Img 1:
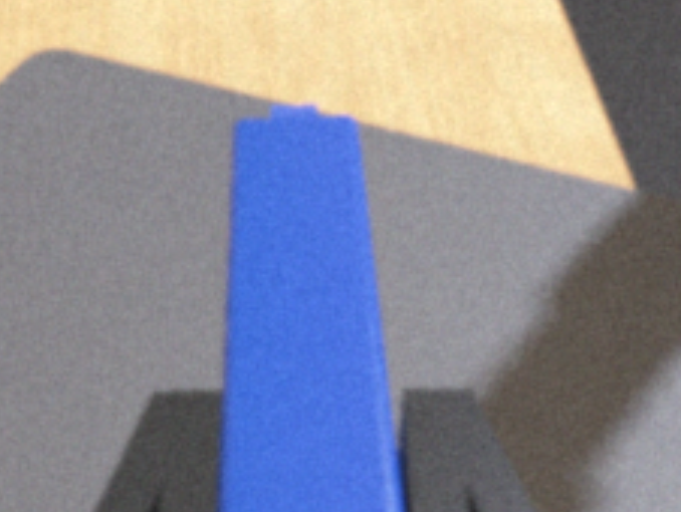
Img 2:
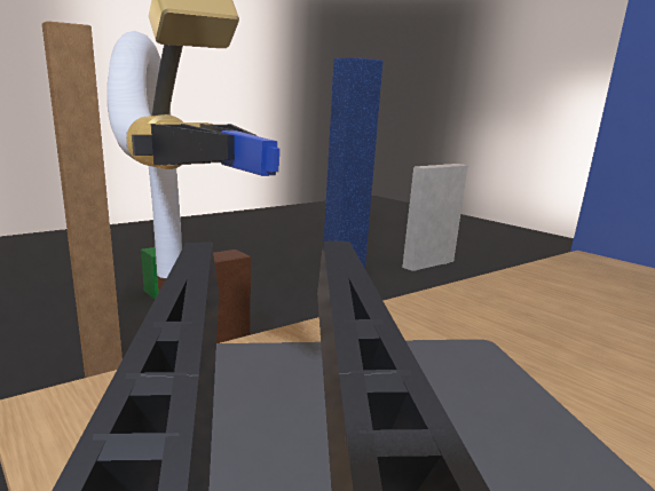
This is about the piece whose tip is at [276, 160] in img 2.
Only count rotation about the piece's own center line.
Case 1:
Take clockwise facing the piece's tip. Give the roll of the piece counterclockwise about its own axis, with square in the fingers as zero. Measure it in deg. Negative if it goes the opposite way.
-2
